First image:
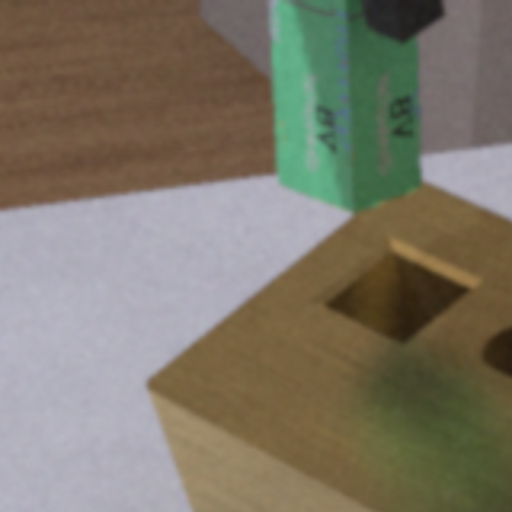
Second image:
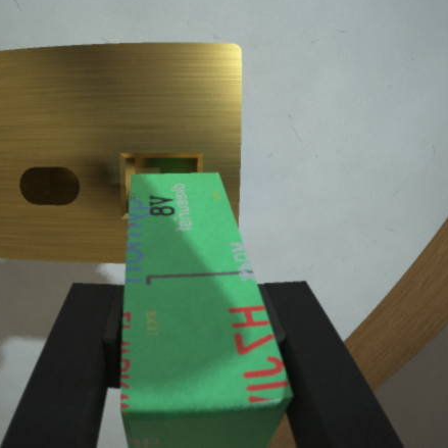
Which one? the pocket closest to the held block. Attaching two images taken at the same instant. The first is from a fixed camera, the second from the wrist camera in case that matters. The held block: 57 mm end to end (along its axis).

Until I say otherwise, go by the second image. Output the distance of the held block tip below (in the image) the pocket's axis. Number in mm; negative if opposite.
-0.8
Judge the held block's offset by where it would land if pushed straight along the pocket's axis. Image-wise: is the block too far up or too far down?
Too far up
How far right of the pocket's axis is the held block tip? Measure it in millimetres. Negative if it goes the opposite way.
+3.6
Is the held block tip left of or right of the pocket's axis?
right
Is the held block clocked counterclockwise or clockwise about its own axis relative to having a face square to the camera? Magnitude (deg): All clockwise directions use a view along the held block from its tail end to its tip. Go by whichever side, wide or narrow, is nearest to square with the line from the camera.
clockwise, 7°
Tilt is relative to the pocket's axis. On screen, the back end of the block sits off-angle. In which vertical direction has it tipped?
Down
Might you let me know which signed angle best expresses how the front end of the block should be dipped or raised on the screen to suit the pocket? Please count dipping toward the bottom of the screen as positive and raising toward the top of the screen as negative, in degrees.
+19°
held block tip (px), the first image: (349, 189)
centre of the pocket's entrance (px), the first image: (396, 290)
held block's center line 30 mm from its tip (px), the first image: (343, 18)
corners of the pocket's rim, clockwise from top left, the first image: (322, 298), (389, 244), (471, 282), (402, 338)
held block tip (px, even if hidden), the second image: (174, 200)
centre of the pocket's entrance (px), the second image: (161, 186)
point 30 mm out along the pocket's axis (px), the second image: (157, 213)
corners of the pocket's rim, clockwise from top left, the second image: (124, 158), (198, 158), (197, 214), (125, 214)
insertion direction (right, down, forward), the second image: [0.00, -0.15, 0.99]
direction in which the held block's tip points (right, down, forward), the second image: [-0.06, -0.46, 0.89]
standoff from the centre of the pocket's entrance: 21.4 mm
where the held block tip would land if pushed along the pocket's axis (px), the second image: (173, 183)
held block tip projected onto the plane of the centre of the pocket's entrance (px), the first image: (379, 286)
